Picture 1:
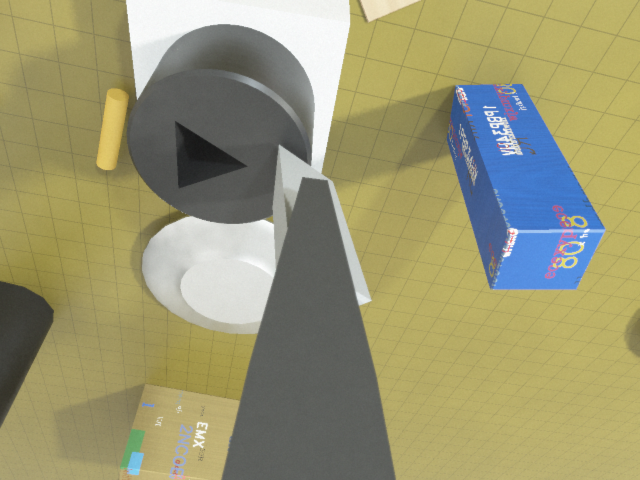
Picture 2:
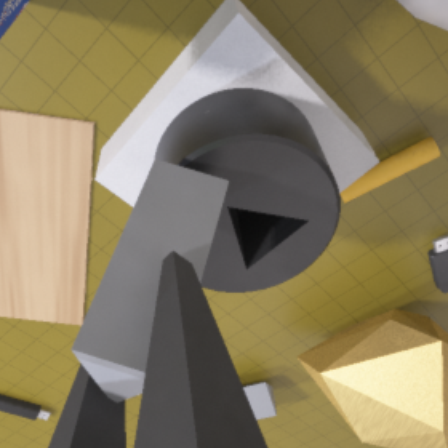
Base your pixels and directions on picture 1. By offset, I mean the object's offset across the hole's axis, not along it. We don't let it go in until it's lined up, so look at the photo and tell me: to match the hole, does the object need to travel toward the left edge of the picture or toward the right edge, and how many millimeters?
Toward the left edge, 30 mm

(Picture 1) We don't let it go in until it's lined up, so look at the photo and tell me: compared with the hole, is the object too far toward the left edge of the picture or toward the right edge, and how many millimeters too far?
Toward the right edge, 30 mm

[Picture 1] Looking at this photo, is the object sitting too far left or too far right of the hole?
It's sitting too far right.

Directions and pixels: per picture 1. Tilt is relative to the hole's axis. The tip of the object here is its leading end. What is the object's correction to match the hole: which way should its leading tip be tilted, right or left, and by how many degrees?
Right, 3 degrees

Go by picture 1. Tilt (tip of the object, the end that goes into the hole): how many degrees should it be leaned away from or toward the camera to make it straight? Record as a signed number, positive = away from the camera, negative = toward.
-16°
